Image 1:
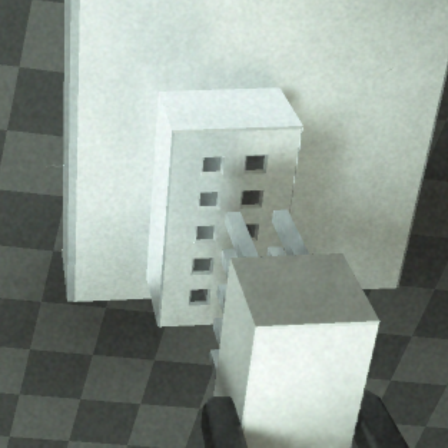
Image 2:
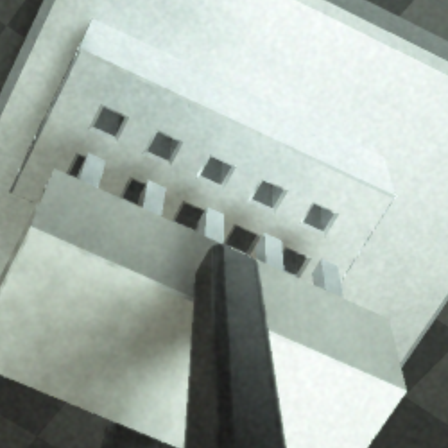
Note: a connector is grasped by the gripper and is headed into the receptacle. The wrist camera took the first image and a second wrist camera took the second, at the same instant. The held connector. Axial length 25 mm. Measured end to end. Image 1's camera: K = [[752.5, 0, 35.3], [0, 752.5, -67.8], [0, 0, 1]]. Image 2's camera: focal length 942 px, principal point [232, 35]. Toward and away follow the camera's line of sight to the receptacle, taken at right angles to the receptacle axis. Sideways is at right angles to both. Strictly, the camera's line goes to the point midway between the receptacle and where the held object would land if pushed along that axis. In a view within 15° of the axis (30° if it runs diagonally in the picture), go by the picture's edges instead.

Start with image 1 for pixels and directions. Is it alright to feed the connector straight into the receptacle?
Yes. It's lined up and straight, so push it straight in.
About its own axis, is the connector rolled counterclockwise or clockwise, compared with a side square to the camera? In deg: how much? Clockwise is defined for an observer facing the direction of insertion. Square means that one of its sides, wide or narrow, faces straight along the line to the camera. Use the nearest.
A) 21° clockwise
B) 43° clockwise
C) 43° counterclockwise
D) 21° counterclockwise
A
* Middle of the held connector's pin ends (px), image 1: [246, 288]
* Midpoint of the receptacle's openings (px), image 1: [226, 233]
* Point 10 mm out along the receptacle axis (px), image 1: [242, 275]
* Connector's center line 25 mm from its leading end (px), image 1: [299, 428]
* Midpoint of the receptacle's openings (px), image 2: [202, 195]
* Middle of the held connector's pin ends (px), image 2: [196, 243]
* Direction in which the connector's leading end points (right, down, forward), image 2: [0.01, -0.33, 0.95]
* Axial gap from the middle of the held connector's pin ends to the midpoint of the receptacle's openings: 12.5 mm
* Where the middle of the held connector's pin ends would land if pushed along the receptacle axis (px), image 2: [200, 194]
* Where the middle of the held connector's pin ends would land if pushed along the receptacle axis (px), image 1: [226, 235]
